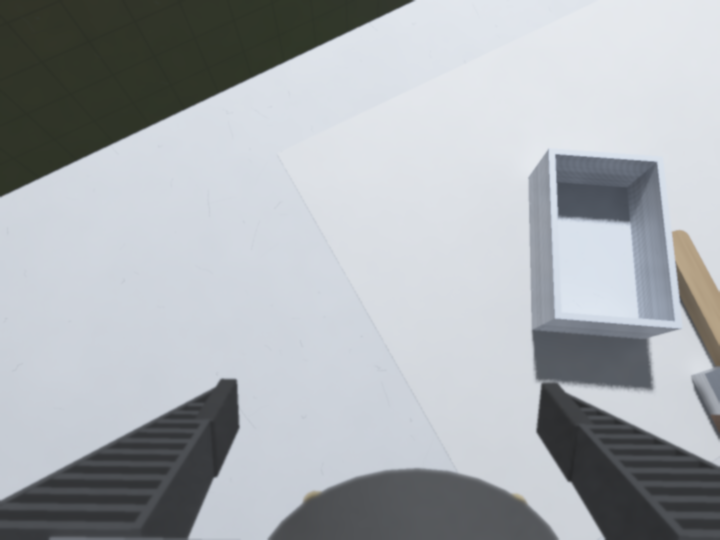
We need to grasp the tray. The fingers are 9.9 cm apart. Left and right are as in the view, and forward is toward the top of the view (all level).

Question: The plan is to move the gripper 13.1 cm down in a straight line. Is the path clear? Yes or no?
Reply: Yes
